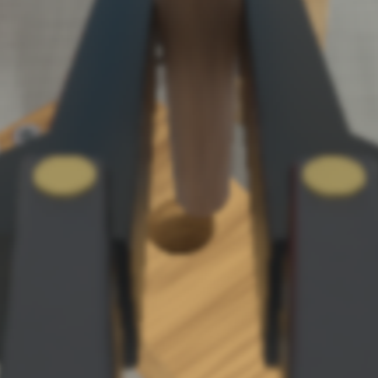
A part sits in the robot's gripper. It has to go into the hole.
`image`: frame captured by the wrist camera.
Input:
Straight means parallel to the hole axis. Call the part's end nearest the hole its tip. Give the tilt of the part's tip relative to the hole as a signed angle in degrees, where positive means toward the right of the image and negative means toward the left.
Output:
-2°
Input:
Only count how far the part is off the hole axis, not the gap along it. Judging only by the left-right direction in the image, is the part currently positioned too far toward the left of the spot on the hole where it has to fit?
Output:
No
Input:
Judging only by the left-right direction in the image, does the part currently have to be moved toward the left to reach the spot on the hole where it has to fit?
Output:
Yes
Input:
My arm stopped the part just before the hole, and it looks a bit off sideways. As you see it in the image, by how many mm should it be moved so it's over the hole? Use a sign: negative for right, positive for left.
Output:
+4.9 mm
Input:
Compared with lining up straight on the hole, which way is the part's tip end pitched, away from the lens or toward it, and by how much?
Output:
Away from the lens, 10°
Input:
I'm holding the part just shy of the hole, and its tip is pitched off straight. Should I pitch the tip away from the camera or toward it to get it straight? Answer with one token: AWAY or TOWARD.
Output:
TOWARD
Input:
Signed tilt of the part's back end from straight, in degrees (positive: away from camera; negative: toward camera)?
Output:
-10°
